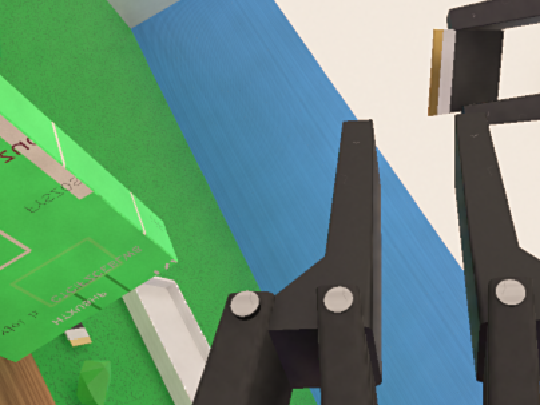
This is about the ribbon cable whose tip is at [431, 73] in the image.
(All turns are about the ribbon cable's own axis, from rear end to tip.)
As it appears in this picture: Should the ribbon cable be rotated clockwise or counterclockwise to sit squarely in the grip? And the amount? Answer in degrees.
counterclockwise, 15°

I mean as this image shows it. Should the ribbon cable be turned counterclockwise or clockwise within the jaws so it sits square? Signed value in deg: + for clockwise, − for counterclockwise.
-15

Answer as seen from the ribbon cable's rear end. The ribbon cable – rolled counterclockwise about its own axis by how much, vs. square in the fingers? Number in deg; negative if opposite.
15
